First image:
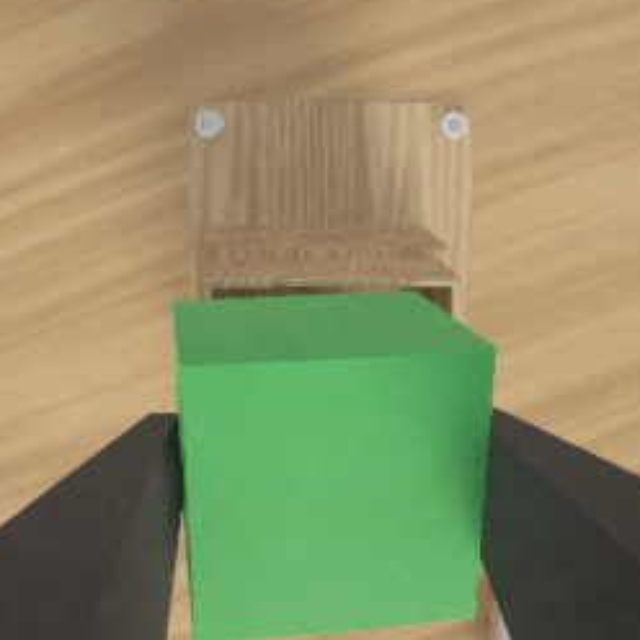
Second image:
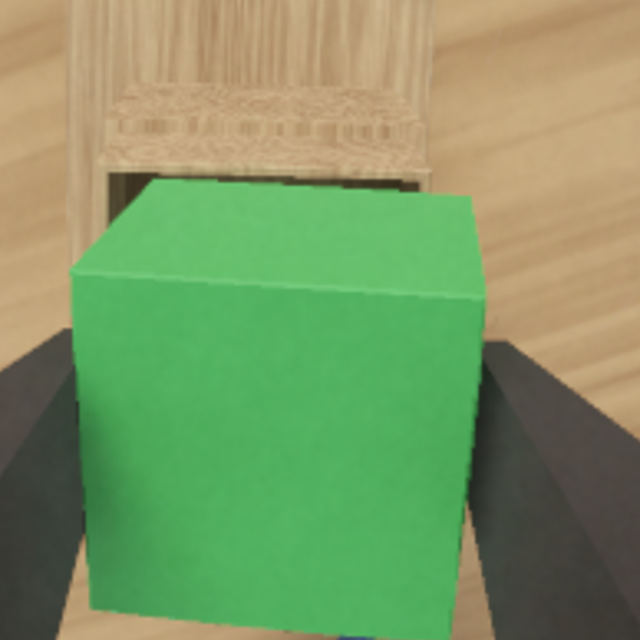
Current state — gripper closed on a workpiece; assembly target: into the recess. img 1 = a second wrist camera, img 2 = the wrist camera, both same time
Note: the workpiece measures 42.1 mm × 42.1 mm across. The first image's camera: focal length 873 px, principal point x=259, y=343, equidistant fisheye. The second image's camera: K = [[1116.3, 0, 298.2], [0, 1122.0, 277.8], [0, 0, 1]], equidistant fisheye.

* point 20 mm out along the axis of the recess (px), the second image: x=259, y=381
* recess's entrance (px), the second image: x=260, y=324
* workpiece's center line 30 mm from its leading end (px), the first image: x=328, y=478
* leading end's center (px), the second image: x=306, y=334
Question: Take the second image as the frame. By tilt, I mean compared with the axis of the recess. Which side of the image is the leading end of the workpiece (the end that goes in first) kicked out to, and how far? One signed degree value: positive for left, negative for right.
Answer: -8°
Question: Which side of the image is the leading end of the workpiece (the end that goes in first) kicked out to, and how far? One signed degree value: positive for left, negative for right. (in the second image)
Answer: -8°
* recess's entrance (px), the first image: x=331, y=402
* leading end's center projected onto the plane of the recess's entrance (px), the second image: x=305, y=323
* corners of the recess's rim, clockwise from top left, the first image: x=211, y=287, x=453, y=287, x=440, y=507, x=217, y=509
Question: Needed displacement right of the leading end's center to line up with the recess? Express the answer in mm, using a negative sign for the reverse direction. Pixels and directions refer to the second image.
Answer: -6.4
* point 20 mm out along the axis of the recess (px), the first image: x=338, y=443
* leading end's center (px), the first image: x=297, y=412
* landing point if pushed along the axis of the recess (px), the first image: x=296, y=404
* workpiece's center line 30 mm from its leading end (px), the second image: x=280, y=432
